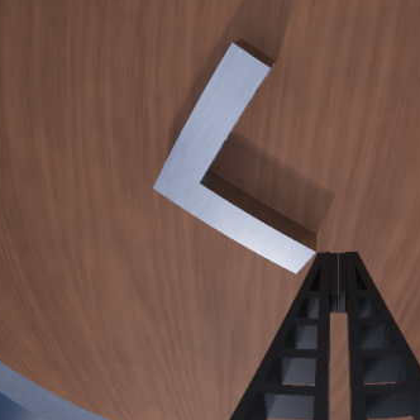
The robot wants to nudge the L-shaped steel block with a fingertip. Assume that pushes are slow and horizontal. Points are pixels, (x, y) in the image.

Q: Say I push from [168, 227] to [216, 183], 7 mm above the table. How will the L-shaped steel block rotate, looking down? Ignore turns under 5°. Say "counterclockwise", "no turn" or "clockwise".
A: no turn
